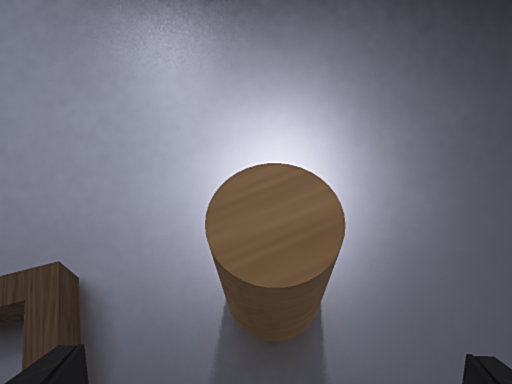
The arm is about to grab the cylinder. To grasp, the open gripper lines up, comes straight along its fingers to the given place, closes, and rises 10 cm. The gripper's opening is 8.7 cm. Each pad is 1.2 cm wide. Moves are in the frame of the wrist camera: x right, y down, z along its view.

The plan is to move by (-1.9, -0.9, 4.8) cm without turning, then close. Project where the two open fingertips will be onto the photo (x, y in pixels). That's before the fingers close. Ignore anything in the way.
(90, 282) and (335, 286)

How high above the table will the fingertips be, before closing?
5.2 cm

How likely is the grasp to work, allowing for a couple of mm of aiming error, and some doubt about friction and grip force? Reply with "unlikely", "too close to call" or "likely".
unlikely

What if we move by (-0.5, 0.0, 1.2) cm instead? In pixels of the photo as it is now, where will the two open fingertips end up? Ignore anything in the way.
(86, 345) and (417, 354)

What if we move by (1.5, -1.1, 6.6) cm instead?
(193, 265) and (411, 268)

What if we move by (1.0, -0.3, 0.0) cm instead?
(129, 350) and (505, 360)
